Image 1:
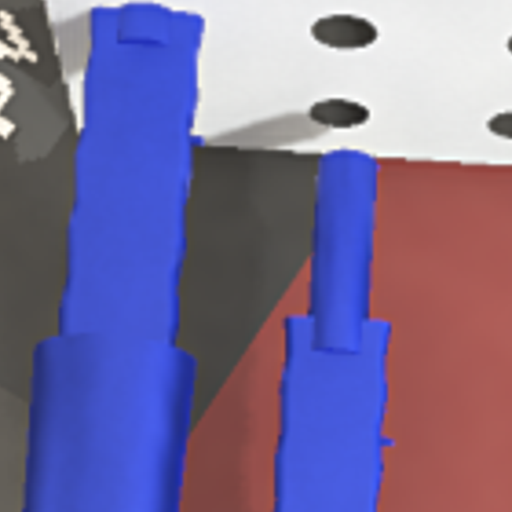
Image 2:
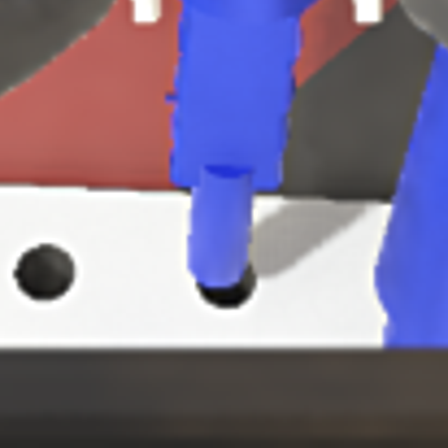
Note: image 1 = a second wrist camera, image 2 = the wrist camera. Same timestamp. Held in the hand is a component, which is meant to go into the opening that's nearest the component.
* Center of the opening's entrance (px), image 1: (339, 113)
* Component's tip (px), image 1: (348, 161)
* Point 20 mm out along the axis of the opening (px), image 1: (324, 330)
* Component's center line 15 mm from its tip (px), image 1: (337, 325)
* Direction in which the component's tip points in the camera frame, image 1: [0.07, -0.97, 0.22]
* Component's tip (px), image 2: (216, 260)
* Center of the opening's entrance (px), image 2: (225, 280)
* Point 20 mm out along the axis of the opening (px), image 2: (239, 159)
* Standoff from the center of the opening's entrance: 4.8 mm
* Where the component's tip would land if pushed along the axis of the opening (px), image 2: (213, 287)
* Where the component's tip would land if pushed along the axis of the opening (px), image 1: (351, 110)

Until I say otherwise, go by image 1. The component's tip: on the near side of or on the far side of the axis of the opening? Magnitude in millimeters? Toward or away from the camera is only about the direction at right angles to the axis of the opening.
Near side, 0.7 mm
